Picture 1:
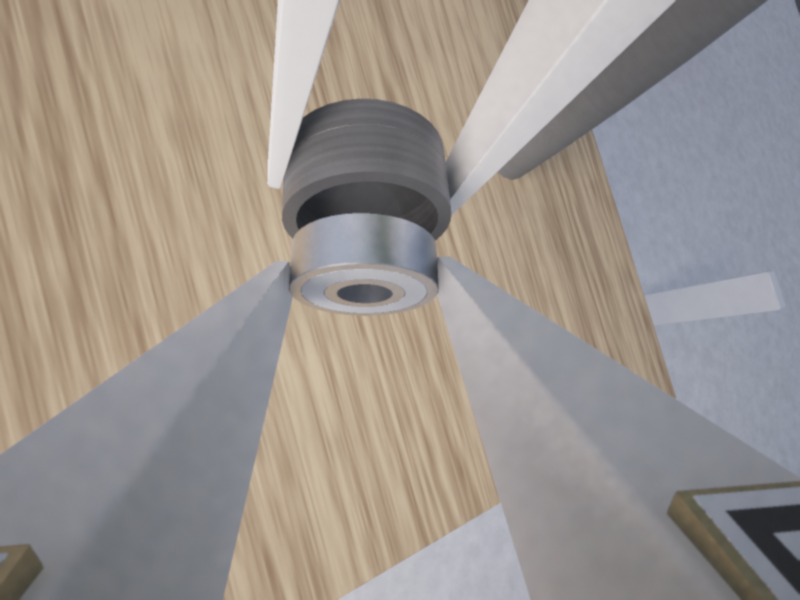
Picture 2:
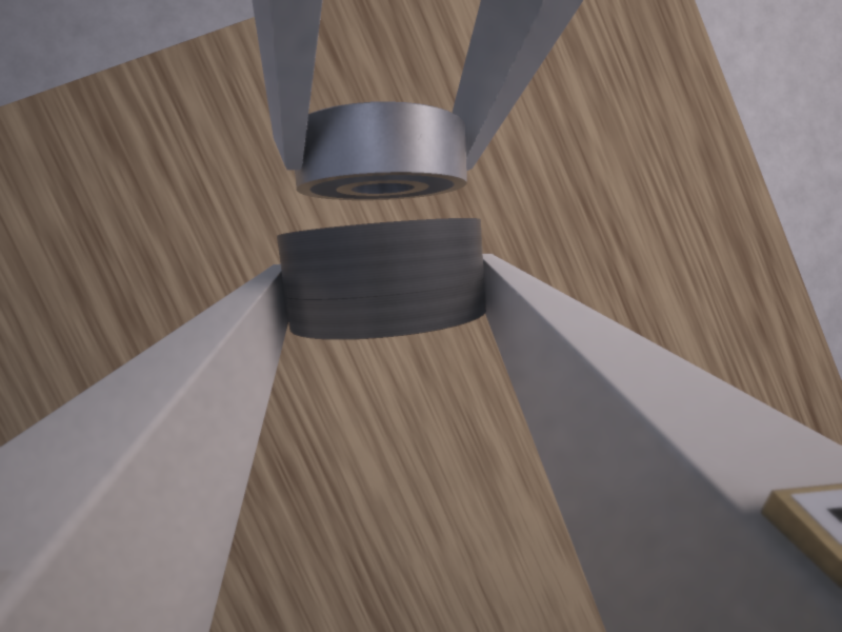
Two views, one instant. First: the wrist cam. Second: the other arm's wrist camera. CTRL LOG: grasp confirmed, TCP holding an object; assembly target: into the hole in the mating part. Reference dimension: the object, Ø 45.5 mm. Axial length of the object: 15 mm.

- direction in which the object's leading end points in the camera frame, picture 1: [-0.02, -0.95, 0.32]
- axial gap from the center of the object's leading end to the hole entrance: 10.4 mm
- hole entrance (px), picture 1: (368, 224)
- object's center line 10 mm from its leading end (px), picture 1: (364, 280)
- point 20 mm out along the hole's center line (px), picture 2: (373, 152)
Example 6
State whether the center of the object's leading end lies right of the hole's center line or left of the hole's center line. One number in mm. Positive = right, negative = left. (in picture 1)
-1.4
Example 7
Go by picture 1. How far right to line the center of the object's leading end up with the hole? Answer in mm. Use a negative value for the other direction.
+1.4
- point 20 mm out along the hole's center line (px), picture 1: (370, 280)
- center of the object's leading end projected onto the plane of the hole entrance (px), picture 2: (386, 227)
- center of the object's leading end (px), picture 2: (382, 188)
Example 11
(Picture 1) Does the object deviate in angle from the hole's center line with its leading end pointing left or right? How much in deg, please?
2° right
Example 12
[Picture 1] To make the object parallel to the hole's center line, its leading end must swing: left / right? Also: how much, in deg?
2° left
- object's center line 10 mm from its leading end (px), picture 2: (380, 150)
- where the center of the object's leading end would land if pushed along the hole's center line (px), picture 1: (364, 222)
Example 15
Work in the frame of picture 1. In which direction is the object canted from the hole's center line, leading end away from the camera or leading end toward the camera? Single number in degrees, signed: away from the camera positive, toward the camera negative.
0
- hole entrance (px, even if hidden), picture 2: (380, 228)
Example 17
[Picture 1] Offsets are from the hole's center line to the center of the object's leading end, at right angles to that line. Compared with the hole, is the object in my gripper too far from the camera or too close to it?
It's too close to the camera.
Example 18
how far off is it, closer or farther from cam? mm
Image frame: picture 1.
closer, 1.2 mm
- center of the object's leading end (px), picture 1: (365, 251)
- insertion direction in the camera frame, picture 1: [-0.06, -0.95, 0.32]
